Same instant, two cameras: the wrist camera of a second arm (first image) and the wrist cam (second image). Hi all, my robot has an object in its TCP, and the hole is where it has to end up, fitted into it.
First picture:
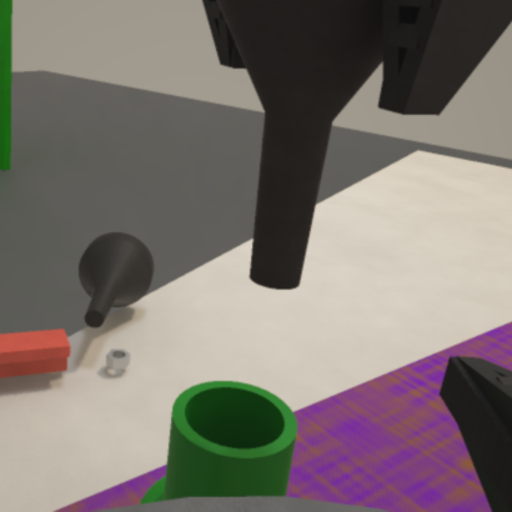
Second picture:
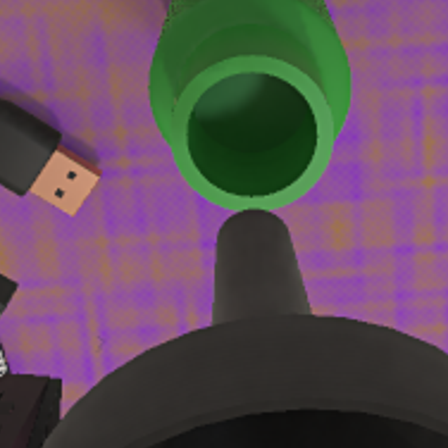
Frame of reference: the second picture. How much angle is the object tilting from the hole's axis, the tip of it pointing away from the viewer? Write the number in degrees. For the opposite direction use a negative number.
-2
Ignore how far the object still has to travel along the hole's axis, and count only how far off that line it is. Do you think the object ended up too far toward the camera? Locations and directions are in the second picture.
No
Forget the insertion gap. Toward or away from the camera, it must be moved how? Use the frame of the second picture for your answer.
Toward the camera
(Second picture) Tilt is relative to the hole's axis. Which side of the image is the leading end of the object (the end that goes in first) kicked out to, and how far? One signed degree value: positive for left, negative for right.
2°
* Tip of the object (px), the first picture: (274, 279)
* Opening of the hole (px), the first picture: (234, 415)
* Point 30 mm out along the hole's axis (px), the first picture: (254, 268)
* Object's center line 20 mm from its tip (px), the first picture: (290, 170)
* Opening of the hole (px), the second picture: (252, 135)
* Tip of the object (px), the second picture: (253, 242)
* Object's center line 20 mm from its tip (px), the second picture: (262, 325)
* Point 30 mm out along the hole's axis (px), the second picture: (255, 213)
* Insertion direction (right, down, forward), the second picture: [-0.03, -0.35, 0.94]
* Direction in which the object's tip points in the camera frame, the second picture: [-0.06, -0.38, 0.92]
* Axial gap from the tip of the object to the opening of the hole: 27 mm
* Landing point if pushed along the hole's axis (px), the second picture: (251, 168)
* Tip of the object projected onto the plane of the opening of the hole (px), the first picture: (255, 409)
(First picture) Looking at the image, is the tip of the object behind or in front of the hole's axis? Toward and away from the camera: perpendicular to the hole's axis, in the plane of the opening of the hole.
Behind
